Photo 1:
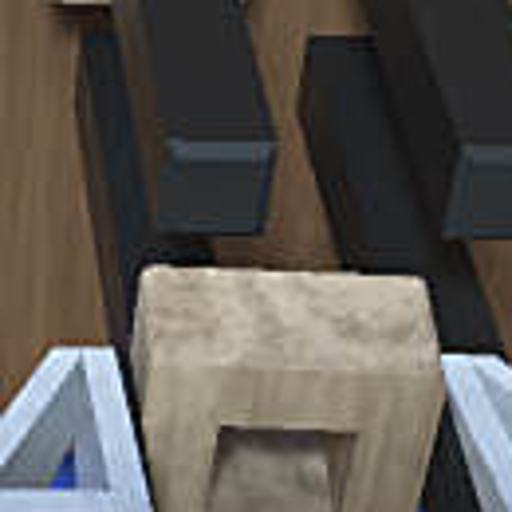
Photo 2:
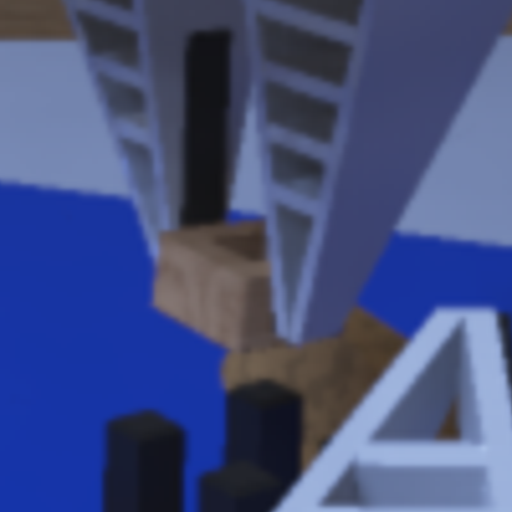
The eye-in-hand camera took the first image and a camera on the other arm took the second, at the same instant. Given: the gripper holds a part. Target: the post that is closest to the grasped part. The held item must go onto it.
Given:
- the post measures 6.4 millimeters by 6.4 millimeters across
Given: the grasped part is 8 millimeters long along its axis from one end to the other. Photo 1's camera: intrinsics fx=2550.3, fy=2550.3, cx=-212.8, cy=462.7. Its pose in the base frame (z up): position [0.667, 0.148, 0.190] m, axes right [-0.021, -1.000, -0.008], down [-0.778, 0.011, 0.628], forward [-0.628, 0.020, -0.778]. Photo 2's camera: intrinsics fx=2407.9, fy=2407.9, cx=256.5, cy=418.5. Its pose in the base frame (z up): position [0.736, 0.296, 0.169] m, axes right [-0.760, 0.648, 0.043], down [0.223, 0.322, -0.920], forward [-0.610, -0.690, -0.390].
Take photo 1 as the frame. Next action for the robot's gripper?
Tilt the part's rear end 3 degrees right and 3 degrees towards the camera, pivoting on its leading end. Shift the part 0.5 mm towards the camera. Then push it straight on.

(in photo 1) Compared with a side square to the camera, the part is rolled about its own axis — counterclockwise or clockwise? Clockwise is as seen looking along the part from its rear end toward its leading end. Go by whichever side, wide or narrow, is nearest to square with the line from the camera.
Clockwise

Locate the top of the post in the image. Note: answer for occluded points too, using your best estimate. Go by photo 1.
[217, 195]

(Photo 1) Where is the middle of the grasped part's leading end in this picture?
[264, 376]

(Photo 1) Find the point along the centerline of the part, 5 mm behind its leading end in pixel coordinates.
[273, 440]

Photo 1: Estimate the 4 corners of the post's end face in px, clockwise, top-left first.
[179, 158], [266, 160], [255, 232], [169, 231]

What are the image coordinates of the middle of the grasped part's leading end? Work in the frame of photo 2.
[247, 321]

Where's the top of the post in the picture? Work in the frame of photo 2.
[240, 473]

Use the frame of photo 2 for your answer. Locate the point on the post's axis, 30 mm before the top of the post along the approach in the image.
[253, 195]

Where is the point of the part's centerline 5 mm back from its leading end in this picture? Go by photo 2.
[253, 274]

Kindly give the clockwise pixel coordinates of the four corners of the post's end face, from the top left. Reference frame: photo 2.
[207, 470], [244, 460], [274, 476], [236, 487]

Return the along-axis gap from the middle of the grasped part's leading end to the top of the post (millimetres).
16.6 mm

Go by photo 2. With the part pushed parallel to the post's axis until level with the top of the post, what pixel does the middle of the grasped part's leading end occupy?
[241, 471]

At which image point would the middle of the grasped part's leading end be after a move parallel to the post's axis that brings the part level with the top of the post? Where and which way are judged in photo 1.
[224, 201]
